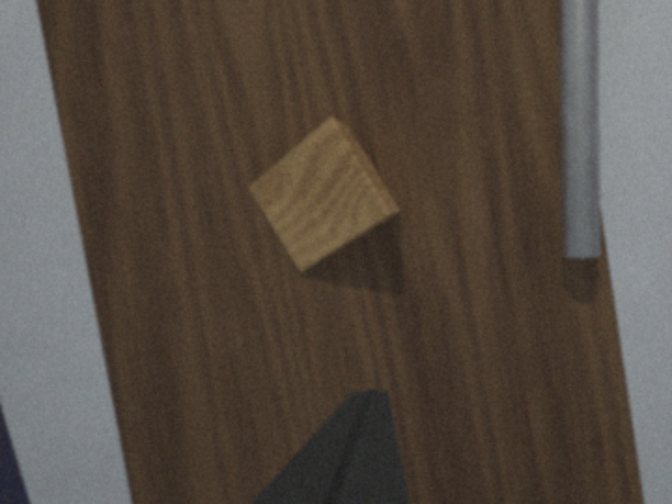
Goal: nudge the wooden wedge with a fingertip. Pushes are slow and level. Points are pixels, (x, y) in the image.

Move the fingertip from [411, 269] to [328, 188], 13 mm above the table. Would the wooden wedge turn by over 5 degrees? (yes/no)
no
